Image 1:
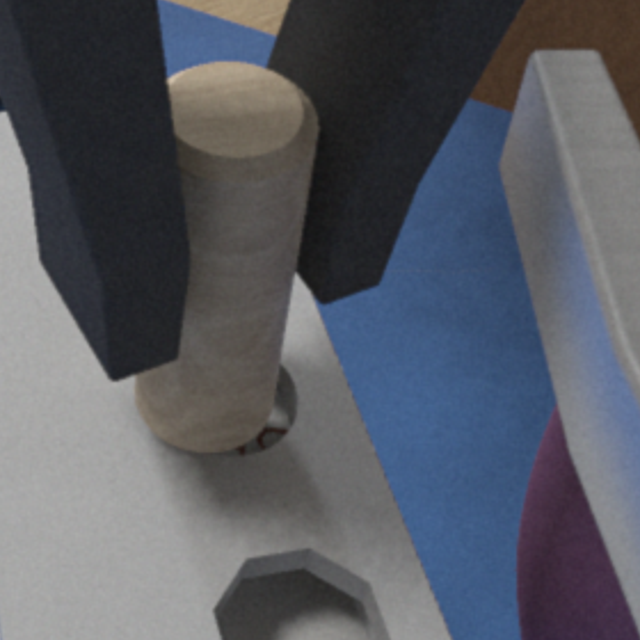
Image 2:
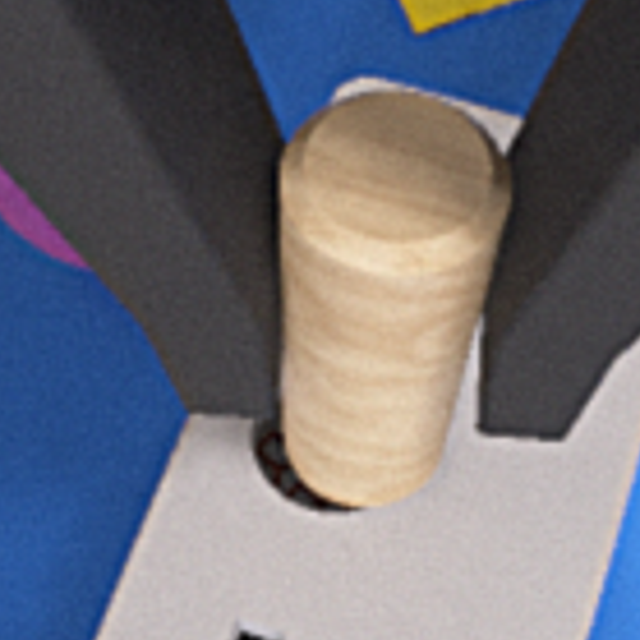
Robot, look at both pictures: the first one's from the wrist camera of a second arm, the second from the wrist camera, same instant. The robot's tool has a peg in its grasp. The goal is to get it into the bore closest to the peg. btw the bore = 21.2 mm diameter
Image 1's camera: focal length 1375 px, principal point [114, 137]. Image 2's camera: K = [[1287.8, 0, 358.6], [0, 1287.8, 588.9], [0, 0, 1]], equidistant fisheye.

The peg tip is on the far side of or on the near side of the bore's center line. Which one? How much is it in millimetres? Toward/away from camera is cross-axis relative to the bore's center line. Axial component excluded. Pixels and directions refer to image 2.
near side, 0.6 mm

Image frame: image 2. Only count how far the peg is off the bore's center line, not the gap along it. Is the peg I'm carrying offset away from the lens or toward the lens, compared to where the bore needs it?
It's offset toward the lens.

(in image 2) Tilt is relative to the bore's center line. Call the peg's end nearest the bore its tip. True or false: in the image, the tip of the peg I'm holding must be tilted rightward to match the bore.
True

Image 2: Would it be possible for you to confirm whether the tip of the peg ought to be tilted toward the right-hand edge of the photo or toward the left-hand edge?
It ought to be tilted toward the right-hand edge.
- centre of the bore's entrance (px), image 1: [226, 394]
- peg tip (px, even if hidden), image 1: [203, 400]
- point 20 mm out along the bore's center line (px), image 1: [242, 307]
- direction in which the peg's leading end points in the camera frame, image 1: [-0.01, 0.71, 0.70]
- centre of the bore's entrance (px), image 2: [334, 435]
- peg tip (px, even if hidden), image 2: [364, 437]
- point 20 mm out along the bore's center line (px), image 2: [330, 363]
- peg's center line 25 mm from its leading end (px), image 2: [375, 345]
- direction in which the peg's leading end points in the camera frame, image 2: [-0.05, 0.29, 0.95]
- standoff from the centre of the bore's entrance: 0.5 mm
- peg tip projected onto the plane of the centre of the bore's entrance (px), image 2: [364, 439]
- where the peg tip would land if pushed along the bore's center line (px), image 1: [202, 402]

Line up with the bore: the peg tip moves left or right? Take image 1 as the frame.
right

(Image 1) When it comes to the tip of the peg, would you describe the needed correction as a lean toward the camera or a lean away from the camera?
Toward

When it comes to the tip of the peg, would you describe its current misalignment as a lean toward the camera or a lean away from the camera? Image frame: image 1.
Away
